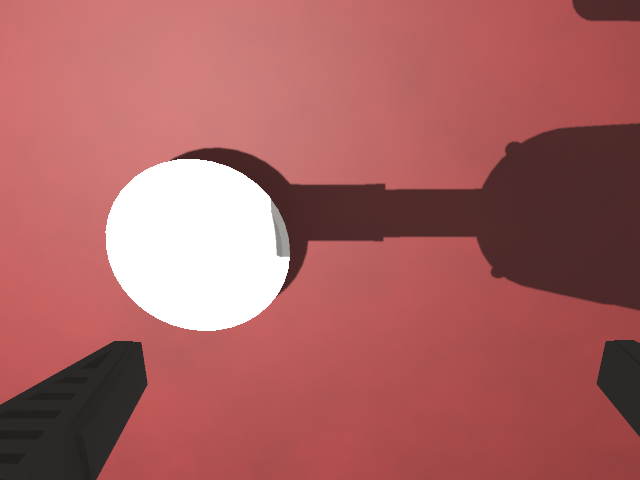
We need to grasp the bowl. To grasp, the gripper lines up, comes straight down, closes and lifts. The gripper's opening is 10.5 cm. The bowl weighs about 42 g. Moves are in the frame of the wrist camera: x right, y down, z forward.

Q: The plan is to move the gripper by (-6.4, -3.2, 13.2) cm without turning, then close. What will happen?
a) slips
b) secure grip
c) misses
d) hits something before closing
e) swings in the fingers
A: b

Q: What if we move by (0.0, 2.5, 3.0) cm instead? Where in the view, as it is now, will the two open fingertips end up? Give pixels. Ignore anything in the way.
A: (180, 422) and (542, 422)

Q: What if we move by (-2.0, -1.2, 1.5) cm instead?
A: (89, 302) and (491, 301)

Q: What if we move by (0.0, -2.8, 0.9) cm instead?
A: (157, 241) and (580, 239)
